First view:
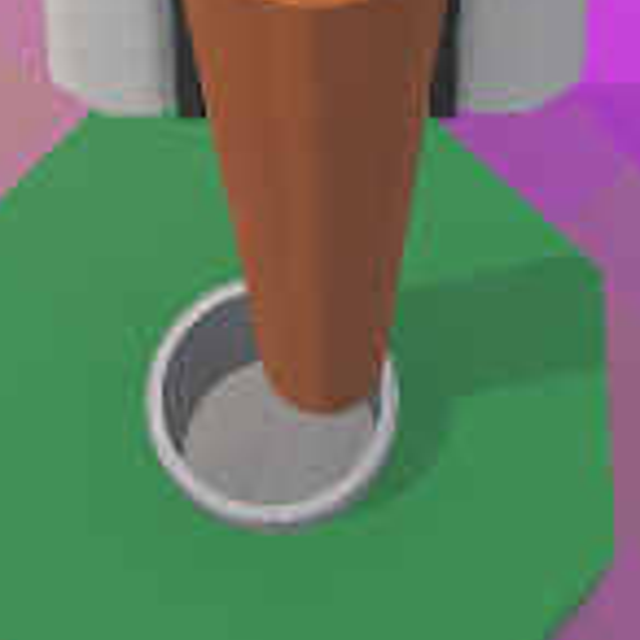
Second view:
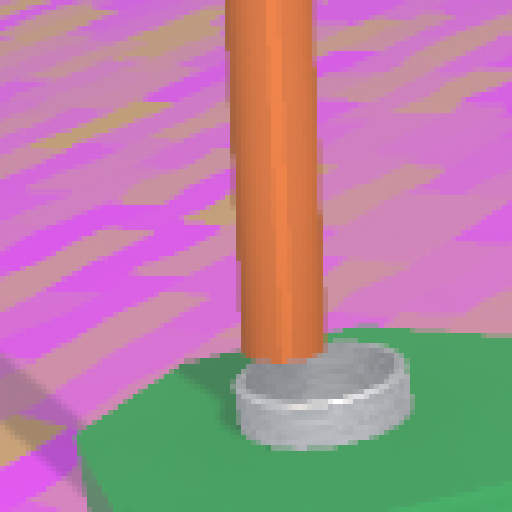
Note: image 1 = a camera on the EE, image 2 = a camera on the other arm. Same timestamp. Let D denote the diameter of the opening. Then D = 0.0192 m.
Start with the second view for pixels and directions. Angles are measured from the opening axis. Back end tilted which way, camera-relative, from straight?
Away from the camera.
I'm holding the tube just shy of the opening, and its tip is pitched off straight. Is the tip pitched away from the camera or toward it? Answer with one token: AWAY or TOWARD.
TOWARD
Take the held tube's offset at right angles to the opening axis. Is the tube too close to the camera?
No.
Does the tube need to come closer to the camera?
Yes.
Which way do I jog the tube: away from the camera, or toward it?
toward
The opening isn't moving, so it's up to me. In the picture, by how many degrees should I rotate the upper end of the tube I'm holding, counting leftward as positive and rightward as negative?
5.4°
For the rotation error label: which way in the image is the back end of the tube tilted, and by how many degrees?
Right, 5.4°
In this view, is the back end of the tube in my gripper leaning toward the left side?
No
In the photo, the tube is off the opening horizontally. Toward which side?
The left side
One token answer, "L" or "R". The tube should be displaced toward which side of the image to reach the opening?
R
